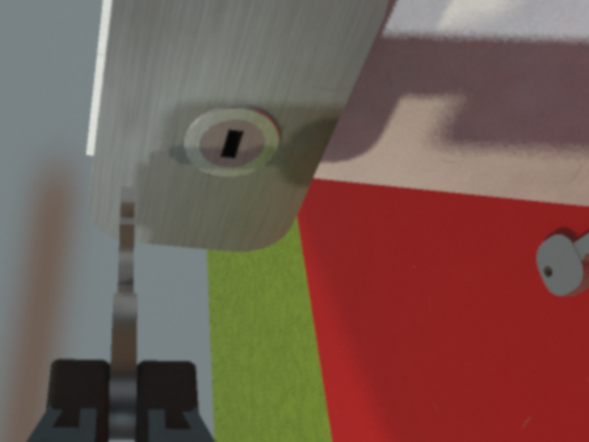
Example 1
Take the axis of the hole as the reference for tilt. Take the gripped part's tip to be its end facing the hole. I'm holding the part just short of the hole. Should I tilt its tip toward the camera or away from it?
Away from the camera.
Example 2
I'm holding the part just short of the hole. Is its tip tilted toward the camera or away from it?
Toward the camera.
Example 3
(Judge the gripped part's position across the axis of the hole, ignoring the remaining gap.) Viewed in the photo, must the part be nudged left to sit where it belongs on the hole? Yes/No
No
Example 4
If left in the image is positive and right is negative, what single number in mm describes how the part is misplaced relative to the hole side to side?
+21.1 mm
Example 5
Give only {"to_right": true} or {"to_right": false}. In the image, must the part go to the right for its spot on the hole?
{"to_right": true}
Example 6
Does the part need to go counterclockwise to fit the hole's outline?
No
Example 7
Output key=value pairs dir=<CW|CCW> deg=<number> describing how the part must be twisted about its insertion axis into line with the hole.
dir=CW deg=6
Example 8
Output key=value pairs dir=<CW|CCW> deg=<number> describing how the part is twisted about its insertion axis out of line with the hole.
dir=CCW deg=6
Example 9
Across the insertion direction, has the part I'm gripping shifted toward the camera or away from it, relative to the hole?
It has shifted away from the camera.
